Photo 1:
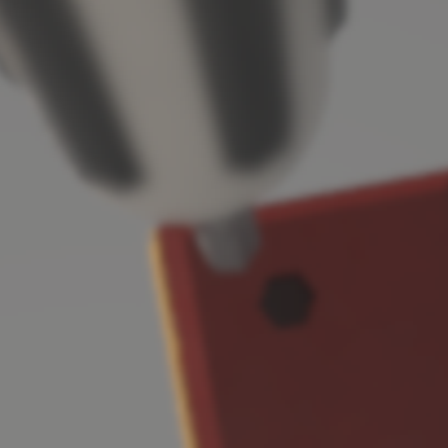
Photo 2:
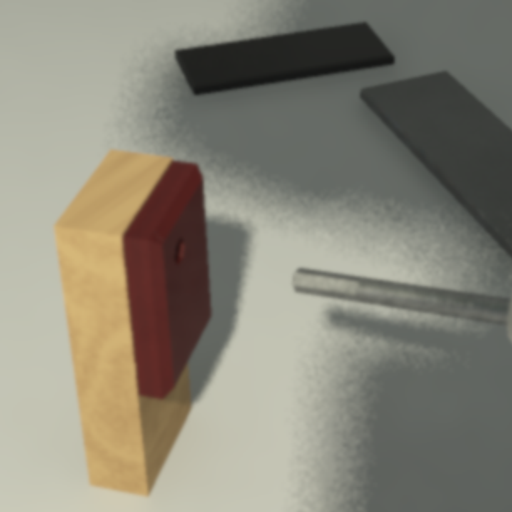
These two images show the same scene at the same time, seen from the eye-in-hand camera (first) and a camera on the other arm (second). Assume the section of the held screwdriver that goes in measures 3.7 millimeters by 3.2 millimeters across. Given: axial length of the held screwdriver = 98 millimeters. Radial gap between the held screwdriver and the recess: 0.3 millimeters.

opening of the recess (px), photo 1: (287, 300)
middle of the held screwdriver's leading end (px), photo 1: (230, 244)
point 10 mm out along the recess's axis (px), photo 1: (300, 281)
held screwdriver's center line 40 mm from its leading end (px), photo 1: (174, 40)
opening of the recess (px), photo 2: (179, 251)
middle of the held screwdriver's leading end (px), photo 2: (296, 279)
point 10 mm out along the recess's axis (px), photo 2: (241, 260)
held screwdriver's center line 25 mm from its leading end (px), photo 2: (462, 305)
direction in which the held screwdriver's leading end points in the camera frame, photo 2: [-0.92, -0.13, 0.37]
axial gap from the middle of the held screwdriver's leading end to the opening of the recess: 20.0 mm
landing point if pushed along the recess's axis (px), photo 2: (167, 259)
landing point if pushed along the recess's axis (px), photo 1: (214, 286)
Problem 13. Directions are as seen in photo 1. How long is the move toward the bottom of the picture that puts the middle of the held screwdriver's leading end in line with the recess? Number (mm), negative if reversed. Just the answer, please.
1.0
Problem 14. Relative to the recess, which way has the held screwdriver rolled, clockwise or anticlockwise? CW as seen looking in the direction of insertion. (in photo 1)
clockwise
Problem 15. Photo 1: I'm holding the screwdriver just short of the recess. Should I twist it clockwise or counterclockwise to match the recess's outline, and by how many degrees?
Counterclockwise, 11 degrees.
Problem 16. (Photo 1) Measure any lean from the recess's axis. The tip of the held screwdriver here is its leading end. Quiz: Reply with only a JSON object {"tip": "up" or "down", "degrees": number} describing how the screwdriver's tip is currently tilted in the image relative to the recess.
{"tip": "down", "degrees": 4}
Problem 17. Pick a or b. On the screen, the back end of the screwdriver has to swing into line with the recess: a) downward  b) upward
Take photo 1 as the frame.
a
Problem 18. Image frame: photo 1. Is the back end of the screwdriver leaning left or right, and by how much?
Left, 7°
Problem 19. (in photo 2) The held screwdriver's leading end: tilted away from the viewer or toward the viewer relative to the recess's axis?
away
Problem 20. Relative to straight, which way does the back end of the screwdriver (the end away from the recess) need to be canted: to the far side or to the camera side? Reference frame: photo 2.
Far side
